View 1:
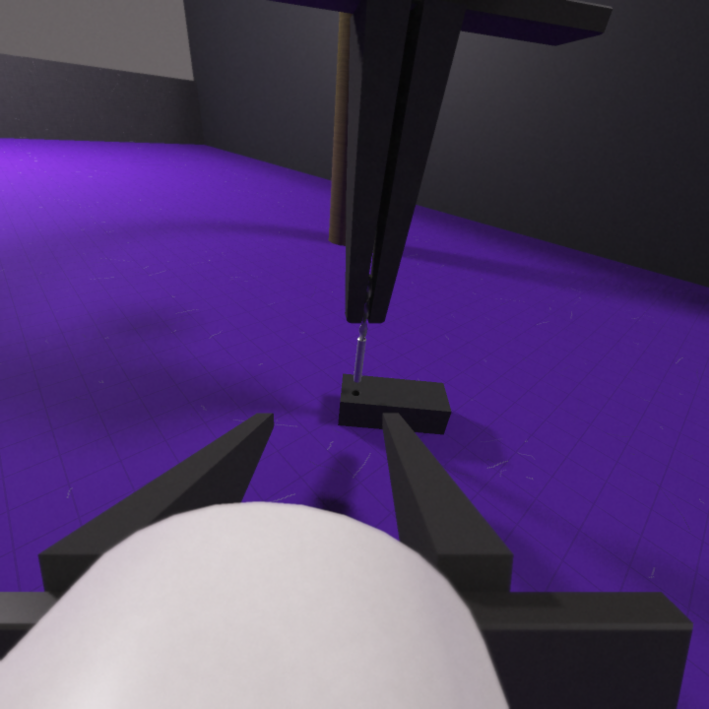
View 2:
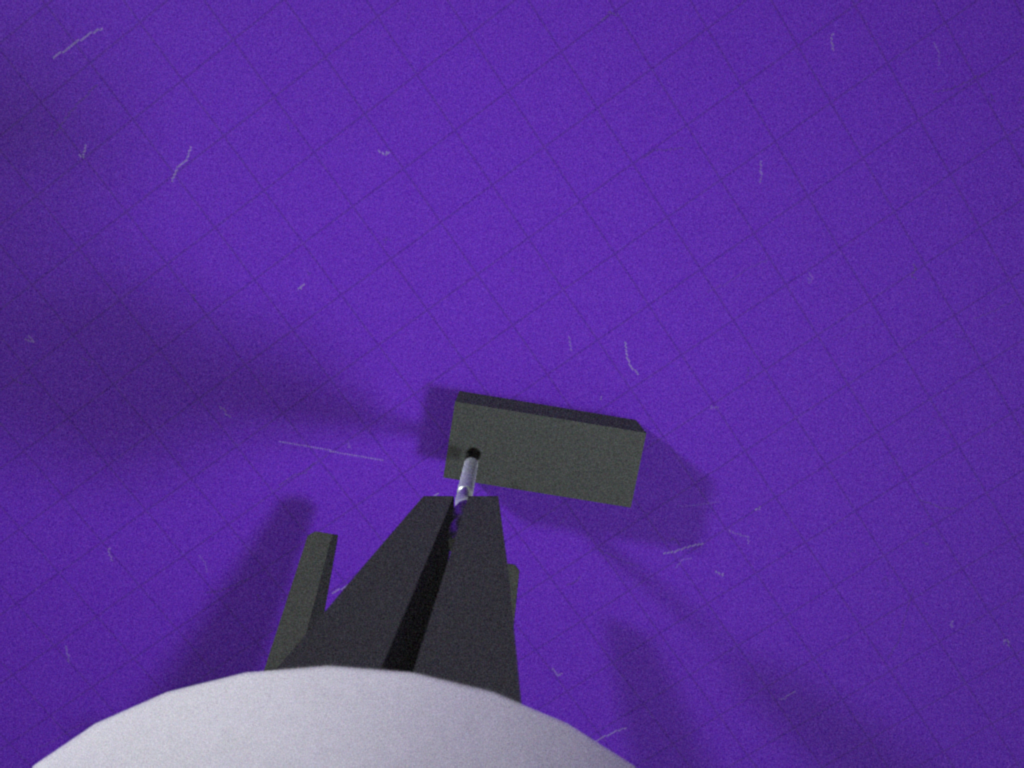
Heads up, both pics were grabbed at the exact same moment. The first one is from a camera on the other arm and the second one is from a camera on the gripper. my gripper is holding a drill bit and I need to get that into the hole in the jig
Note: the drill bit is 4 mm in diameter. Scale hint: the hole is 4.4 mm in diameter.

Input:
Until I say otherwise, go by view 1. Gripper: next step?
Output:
It's lined up and straight, so slide it straight in.
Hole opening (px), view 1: (355, 392)
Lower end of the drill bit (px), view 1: (357, 380)
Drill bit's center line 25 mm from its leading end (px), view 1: (362, 339)
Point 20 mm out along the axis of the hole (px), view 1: (359, 361)
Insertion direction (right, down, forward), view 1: [-0.09, 0.82, 0.56]
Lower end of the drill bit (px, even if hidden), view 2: (471, 463)
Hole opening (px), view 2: (473, 455)
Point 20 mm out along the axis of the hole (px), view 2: (468, 476)
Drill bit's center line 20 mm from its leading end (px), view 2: (466, 486)
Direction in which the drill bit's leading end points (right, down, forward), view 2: [0.00, -0.18, 0.98]
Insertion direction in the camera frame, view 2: [0.00, -0.18, 0.98]
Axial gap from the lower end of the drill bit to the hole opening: 8.0 mm
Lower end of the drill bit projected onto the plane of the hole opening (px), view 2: (472, 455)
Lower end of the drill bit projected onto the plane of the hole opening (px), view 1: (355, 392)
